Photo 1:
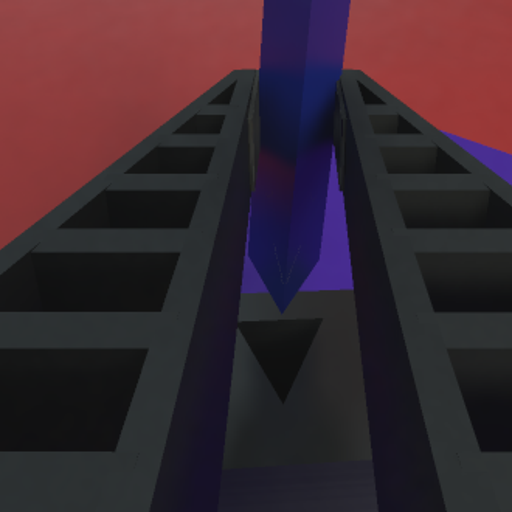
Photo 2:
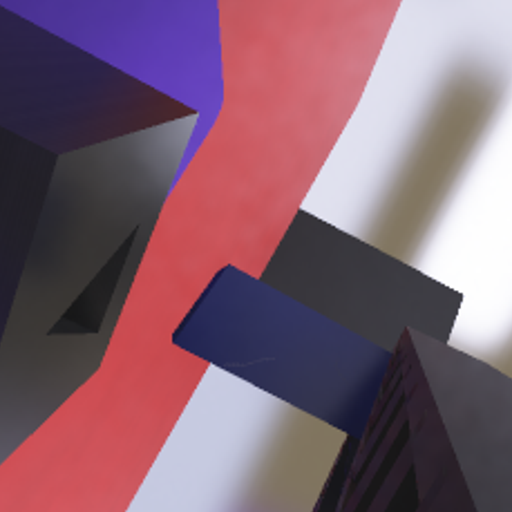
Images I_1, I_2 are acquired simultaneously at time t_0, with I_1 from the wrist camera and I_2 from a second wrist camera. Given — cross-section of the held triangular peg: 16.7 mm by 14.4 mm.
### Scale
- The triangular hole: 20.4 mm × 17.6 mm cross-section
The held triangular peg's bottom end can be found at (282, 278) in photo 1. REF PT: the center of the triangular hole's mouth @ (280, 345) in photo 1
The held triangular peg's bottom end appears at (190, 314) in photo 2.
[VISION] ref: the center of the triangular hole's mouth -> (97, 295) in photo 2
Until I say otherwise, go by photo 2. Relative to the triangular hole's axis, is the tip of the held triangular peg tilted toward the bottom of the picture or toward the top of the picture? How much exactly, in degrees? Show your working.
Tip at (190, 314)
30 mm back along its center line: (361, 404)
If it were straight, that would be at (365, 398)
The difference has a component of 7.1 px toward the bottom of the picture
At about 6.36 px/mm, that's 7.1 / 6.36 = 1.1 mm
Its rear end leans asin(1.1 / 30) = 2° that way, so its tip points toward the top of the picture
Answer: up, 2 degrees
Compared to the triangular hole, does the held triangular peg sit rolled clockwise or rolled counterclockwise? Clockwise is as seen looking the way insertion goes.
clockwise
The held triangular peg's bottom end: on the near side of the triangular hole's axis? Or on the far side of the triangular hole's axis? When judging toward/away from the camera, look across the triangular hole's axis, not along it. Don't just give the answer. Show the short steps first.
Photo 2: tip at (190, 314), triangular hole at (97, 295)
Photo 1: tip at (282, 278), triangular hole at (280, 345)
Let g be the gap along the axis, d the offset away from photo 2's camera, and s the offset downward in photo 2
s ≈ -3.3 mm
In photo 2 it looks 12.5 mm out along the axis: 0.96 g + 0.27 d + 0.01 s = 12.5
In photo 1 it looks 12.2 mm out along the axis: 0.59 g + 0.7 d - 0.39 s = 12.2
Solving: g = 11.4 mm, d = 6.0 mm
Answer: far side
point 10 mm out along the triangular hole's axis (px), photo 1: (281, 310)
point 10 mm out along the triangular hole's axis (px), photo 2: (164, 327)
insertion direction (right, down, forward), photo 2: [-0.88, -0.46, -0.15]
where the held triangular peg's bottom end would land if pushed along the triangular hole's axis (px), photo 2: (120, 280)
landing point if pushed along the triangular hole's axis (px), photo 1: (281, 316)
